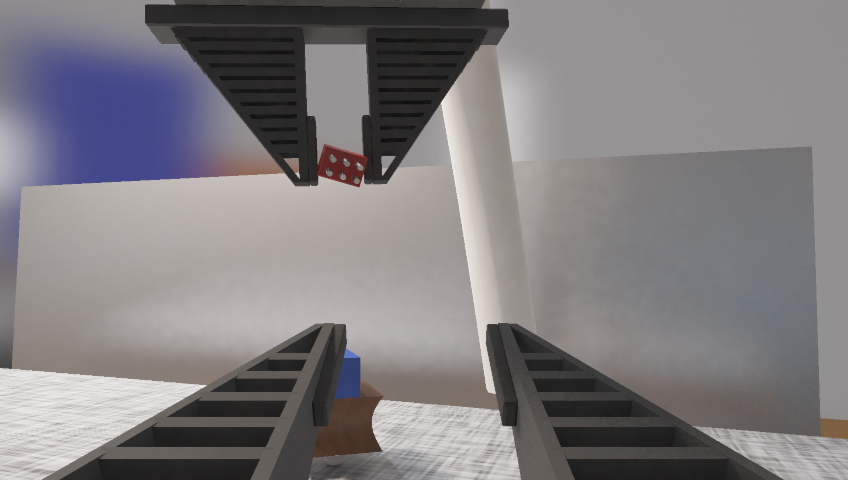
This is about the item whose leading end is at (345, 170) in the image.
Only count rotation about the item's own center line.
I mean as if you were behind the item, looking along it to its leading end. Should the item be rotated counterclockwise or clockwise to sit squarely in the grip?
Clockwise
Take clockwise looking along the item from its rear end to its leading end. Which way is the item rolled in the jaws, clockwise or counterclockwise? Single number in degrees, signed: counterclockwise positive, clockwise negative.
+18
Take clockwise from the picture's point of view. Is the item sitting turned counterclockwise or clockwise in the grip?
Clockwise
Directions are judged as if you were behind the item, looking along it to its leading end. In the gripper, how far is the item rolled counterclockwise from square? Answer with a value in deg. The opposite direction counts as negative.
+18
